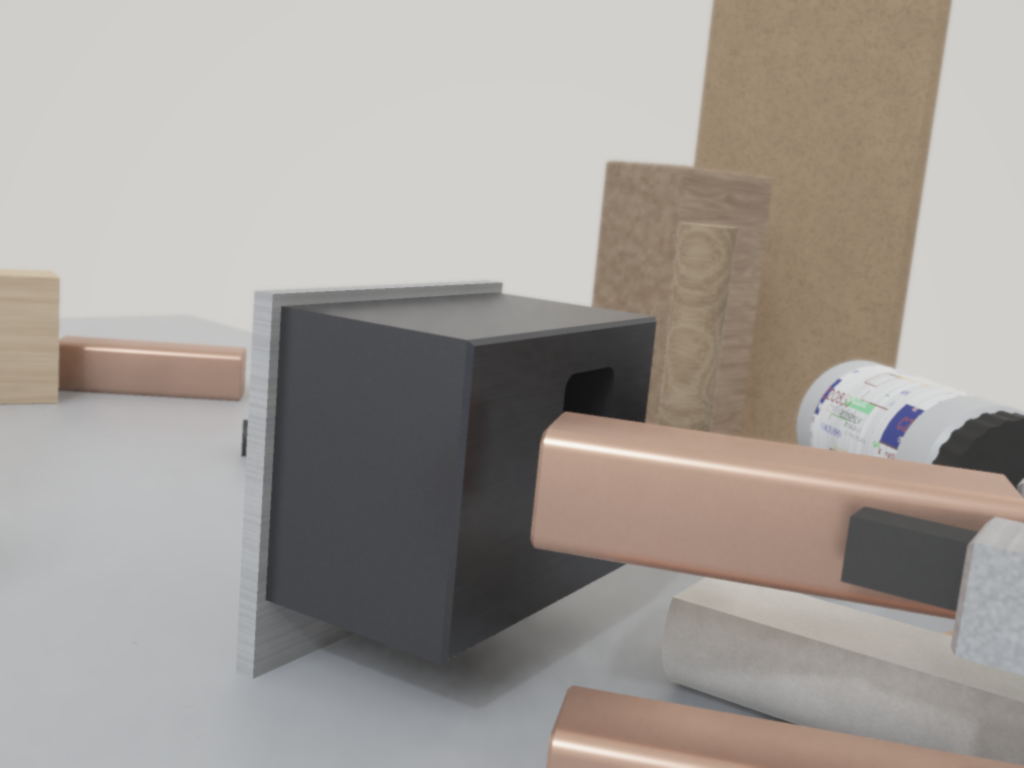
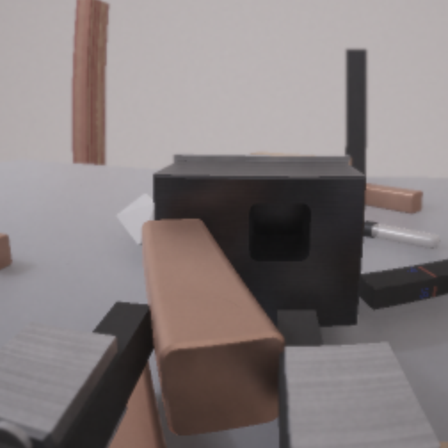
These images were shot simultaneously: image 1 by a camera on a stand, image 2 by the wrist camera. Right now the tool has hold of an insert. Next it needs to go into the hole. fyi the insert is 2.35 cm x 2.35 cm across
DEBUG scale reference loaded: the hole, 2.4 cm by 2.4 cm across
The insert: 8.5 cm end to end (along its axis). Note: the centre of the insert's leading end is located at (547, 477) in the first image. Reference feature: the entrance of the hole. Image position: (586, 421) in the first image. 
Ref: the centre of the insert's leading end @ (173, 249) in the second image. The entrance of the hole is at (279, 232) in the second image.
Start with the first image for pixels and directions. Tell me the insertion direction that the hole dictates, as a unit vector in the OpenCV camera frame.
[-0.84, -0.17, 0.51]
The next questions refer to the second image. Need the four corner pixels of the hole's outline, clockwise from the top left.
(249, 203), (311, 203), (309, 261), (249, 261)
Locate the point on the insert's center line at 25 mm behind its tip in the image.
(182, 274)
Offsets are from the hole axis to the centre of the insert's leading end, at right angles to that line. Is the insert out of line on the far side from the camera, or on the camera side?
On the far side from the camera, 15.0 mm.
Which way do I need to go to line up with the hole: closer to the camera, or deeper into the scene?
Closer to the camera.
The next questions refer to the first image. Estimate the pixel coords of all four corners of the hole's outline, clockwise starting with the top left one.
(566, 375), (615, 365), (605, 462), (555, 480)
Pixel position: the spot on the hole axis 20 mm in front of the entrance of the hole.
(665, 437)
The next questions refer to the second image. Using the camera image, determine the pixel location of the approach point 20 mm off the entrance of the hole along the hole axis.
(281, 249)
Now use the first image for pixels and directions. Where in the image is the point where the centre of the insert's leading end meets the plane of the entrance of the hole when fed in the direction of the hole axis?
(492, 463)
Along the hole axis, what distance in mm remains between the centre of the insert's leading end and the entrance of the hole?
12.9 mm
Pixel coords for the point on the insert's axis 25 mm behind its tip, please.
(674, 497)
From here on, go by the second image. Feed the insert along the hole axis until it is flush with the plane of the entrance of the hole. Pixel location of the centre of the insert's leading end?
(180, 238)
